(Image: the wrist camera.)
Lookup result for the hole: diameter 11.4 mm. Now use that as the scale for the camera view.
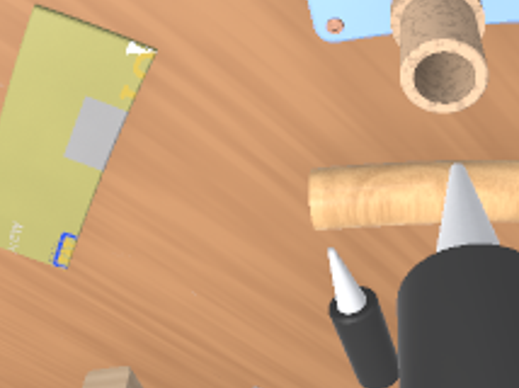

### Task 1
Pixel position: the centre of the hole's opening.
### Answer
[444, 78]
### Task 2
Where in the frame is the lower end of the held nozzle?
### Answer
[457, 169]
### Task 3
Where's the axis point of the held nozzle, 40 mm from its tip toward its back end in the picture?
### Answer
[484, 380]
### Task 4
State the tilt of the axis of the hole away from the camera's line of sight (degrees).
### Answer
26.9 degrees
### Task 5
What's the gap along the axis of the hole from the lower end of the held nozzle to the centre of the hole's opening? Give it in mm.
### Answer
32.2 mm
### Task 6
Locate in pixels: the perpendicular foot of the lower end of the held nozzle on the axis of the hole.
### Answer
[454, 173]
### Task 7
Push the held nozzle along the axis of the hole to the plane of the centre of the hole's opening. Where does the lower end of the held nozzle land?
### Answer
[446, 74]
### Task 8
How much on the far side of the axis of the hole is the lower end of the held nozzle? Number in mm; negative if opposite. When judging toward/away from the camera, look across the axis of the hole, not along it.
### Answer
-0.7
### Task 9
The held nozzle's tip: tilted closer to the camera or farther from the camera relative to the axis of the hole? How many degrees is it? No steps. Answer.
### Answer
Closer, 0.7 degrees
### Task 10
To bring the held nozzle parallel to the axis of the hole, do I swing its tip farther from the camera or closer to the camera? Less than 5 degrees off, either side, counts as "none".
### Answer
none
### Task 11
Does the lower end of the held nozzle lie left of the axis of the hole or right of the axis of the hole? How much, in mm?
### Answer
Right, 0.5 mm
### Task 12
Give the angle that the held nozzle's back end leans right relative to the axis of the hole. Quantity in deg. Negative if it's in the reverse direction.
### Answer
+0.9
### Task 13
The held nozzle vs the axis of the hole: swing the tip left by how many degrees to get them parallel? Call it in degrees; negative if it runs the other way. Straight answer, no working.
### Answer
-0.9
